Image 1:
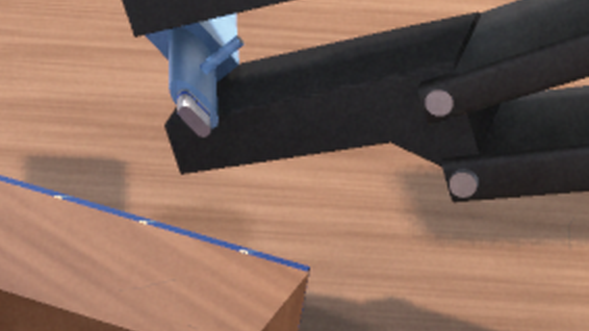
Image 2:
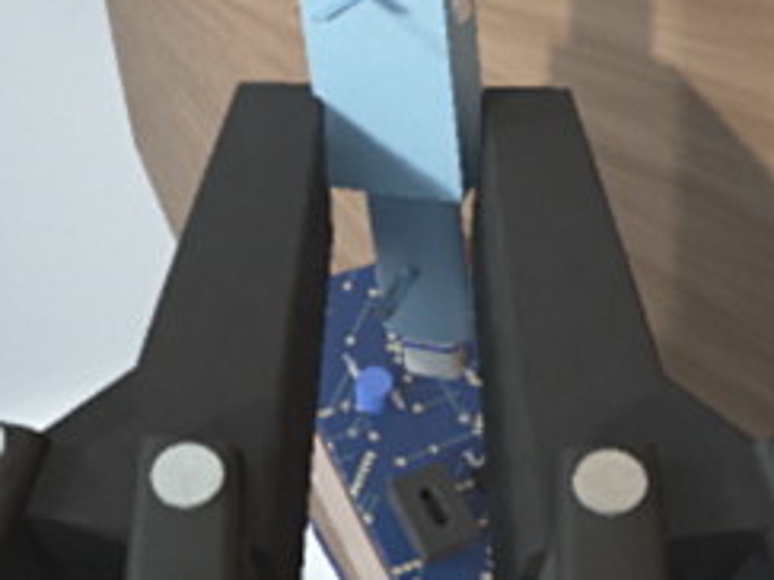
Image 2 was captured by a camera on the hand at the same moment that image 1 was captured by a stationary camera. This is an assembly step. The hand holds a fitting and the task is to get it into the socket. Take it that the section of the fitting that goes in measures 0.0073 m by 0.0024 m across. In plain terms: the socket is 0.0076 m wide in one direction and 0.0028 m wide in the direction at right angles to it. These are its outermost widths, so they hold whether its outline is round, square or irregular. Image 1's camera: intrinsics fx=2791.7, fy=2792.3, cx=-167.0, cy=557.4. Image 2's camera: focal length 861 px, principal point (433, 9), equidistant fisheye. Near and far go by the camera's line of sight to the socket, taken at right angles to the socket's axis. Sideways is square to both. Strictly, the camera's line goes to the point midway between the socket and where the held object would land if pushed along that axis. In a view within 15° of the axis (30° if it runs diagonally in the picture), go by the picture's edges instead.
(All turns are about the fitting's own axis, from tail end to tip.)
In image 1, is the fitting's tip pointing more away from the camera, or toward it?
toward

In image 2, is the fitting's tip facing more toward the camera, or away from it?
away

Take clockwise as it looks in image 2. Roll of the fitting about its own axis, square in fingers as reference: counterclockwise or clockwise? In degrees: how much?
clockwise, 23 deg

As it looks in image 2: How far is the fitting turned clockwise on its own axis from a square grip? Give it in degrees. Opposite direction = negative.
23
